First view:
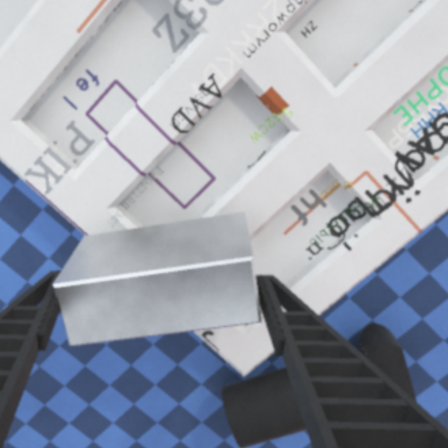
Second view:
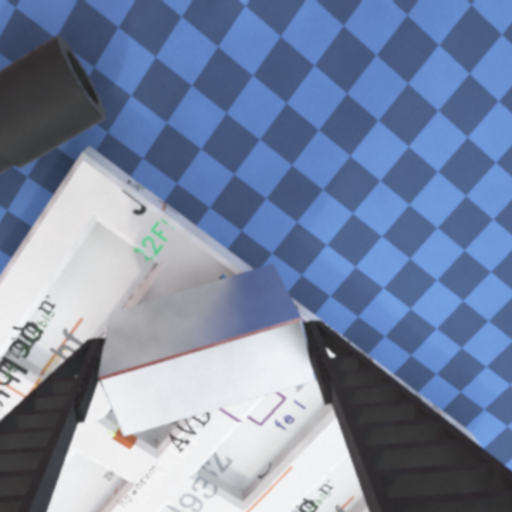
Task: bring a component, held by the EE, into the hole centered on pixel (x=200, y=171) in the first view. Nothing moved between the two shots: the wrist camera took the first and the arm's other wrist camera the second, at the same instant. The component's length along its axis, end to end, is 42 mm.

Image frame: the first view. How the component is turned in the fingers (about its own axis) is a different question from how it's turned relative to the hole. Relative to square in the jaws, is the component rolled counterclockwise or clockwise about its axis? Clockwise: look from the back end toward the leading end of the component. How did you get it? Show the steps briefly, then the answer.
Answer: Across its leading end, its midline runs from (92, 261) to (246, 239)
Square in the fingers, that would run from (91, 246) to (246, 253)
So it's rolled about 11° counterclockwise
So: Counterclockwise

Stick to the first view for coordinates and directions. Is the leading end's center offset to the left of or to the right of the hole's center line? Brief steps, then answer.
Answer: Leading end at (168, 250), hole at (200, 171)
Gap along the axis ≈ 4.8 mm
Pushed straight in, it lands at (168, 245)
Its miss has a component of 29.4 px left
Scale that way ≈ 3.12 px/mm
Offset = 29.4 / 3.12 = 9.4 mm
So: Left

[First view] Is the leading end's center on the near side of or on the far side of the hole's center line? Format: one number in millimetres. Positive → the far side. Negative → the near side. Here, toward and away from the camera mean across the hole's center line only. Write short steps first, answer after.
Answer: The first view: leading end at (168, 250), hole at (200, 171)
The second view: leading end at (199, 314), hole at (178, 379)
Let g be the gap along the axis, d the offset away from the first view's camera, and s the offset to the right in the first view
s ≈ -9.4 mm
In the first view it looks 23.9 mm out along the axis: 0.22 g + 0.97 d + 0.11 s = 23.9
In the second view it looks -20.3 mm out along the axis: 0.47 g - 0.87 d + 0.12 s = -20.3
Solving: g = 4.8 mm, d = 24.6 mm
So: +24.6

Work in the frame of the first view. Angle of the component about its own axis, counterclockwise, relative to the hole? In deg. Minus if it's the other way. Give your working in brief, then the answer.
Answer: Across its leading end, its midline runs from (92, 261) to (246, 239)
Matched to the hole, that would run from (116, 299) to (225, 196)
So it's rolled about 36° clockwise
So: -36

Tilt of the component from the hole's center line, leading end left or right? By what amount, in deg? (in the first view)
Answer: 2° right

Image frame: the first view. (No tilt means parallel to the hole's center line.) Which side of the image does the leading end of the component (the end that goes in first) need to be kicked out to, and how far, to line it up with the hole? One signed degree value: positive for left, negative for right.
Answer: 2°

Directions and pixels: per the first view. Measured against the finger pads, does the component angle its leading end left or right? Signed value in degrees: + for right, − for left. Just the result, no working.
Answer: +4

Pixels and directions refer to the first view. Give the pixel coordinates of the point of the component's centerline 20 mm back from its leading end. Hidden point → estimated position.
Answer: (163, 273)

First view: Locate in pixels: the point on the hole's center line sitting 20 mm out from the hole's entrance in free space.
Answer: (201, 187)

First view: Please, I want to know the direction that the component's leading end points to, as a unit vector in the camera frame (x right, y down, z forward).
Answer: [0.08, -0.38, 0.92]

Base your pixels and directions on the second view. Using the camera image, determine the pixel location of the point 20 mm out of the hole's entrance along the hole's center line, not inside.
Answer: (177, 411)

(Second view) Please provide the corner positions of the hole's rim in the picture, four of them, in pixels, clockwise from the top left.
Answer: (202, 298), (256, 336), (156, 452), (103, 420)

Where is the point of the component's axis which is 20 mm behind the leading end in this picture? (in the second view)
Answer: (203, 341)

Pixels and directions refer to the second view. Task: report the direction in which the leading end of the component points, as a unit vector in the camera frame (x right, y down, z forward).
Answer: [-0.07, -0.43, 0.90]

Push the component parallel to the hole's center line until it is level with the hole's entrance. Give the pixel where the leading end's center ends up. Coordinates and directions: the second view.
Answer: (198, 308)
